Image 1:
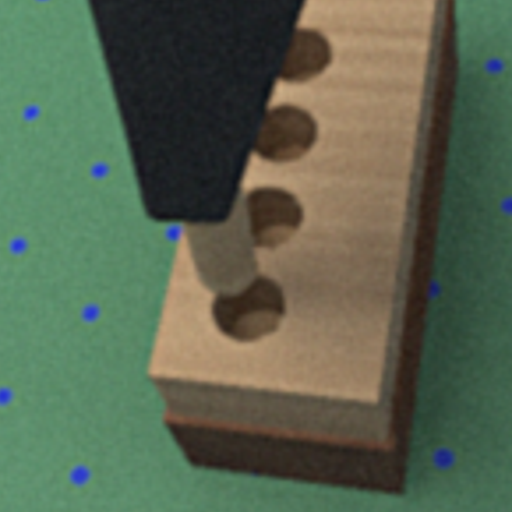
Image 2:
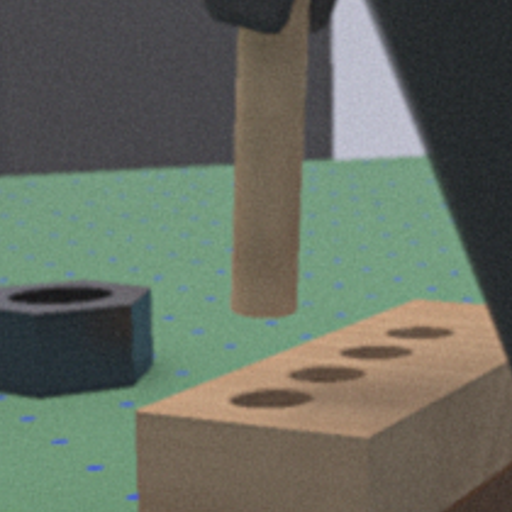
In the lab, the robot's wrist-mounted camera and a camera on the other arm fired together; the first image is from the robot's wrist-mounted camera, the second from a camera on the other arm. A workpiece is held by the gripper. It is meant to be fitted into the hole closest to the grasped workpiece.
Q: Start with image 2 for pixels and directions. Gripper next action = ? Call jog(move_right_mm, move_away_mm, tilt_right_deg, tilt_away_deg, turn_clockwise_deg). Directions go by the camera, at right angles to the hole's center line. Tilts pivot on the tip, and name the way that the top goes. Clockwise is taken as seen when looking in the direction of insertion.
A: jog(0.7, -0.7, -3, 6, 0)
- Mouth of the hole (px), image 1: (248, 306)
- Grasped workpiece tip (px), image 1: (226, 266)
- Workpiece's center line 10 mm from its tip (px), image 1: (218, 232)
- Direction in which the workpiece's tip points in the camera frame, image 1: [0.12, 0.44, 0.89]
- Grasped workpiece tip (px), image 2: (263, 308)
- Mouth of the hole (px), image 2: (271, 397)
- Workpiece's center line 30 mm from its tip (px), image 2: (272, 42)
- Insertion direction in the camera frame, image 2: [-0.01, 0.99, 0.15]
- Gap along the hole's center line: 10 mm
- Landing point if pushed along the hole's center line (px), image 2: (265, 396)
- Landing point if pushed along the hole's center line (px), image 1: (241, 303)
